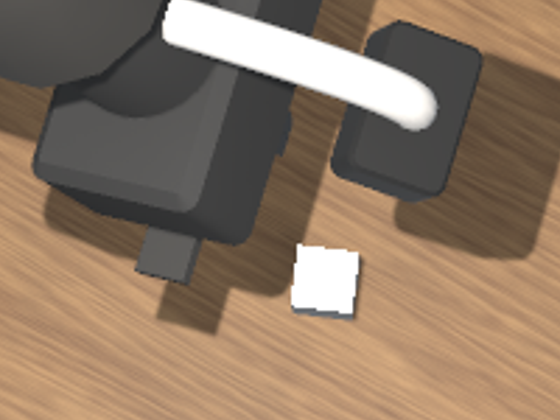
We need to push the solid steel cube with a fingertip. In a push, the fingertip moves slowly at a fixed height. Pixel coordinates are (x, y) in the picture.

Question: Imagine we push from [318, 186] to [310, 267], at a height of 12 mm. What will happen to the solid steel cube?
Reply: It slides, and turns counterclockwise by about 30° (seen from above).
